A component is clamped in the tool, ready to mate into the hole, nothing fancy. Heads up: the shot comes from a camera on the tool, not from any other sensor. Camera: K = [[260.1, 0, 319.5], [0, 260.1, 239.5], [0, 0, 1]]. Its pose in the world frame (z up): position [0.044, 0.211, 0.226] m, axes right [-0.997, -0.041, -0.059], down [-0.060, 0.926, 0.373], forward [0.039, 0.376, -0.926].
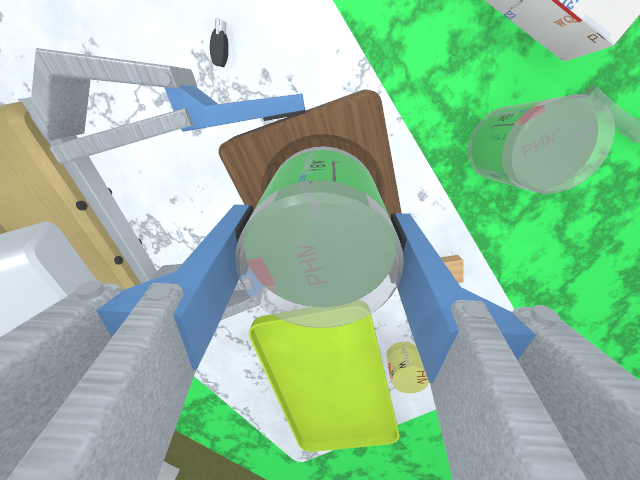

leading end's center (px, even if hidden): [322, 200]
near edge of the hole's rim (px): [326, 138]
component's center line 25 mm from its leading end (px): [321, 223]
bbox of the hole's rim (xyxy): [264, 139, 381, 248]
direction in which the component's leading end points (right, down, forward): [0.03, -0.53, 0.85]
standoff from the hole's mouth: 0.0001 m
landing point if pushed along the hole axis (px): [322, 200]

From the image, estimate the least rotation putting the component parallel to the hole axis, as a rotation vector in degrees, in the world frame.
[0, 0, 0]

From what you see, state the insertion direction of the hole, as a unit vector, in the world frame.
[0.03, -0.17, -0.99]

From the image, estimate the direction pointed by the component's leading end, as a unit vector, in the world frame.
[0.03, -0.17, -0.99]

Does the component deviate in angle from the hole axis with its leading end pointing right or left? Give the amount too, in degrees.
0°

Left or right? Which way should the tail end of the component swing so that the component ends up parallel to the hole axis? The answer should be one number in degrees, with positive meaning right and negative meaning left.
0
